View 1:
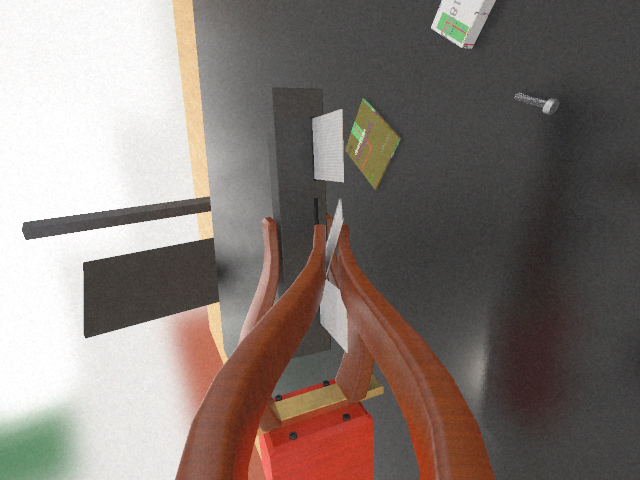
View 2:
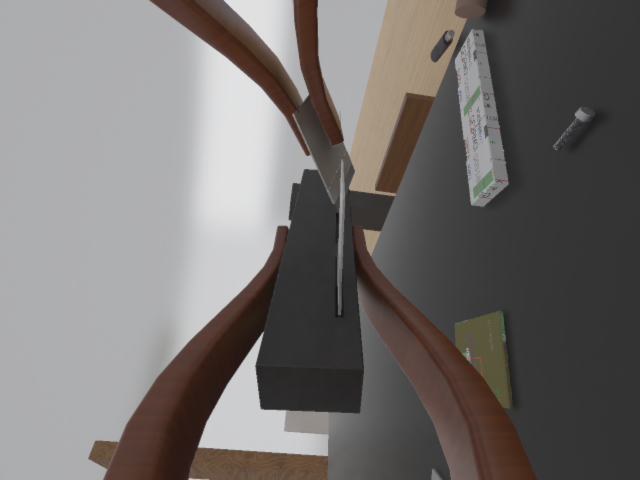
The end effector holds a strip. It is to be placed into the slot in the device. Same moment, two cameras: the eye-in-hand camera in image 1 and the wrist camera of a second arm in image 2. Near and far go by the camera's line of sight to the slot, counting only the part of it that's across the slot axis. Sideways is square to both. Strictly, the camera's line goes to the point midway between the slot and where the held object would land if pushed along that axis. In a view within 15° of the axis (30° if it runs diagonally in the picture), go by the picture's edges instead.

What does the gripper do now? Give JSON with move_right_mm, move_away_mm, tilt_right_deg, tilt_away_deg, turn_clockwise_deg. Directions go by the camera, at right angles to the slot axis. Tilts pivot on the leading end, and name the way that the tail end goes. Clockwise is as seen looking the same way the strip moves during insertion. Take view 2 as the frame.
{"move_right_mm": -2.7, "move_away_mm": -3.0, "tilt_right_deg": 22, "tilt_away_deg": 8, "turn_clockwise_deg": -16}
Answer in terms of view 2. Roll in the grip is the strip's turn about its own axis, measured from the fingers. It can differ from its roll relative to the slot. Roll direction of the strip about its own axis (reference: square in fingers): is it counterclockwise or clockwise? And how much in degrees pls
Clockwise, 16.0°
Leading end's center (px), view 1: (332,225)
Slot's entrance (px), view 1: (317,227)
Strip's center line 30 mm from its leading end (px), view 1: (332,247)
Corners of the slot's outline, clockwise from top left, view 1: (314,198), (318,198), (320,255), (316,255)
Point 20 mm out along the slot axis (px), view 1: (332,234)
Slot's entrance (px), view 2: (338,224)
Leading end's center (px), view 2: (346,190)
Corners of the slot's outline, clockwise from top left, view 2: (336,208), (340,208), (341,242), (335,242)
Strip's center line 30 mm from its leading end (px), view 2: (316,118)
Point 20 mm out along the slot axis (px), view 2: (340,175)
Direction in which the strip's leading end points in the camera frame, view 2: [0.39, 0.75, 0.54]
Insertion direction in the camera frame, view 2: [0.00, 0.87, 0.49]
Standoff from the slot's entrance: 13.0 mm
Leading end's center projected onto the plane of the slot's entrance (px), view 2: (345,220)
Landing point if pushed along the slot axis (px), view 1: (322,221)
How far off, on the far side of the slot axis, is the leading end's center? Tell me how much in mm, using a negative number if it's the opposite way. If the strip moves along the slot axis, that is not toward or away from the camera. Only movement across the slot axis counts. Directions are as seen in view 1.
1.1
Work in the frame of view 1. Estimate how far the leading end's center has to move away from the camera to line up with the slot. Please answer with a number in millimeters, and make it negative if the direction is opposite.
-1.1
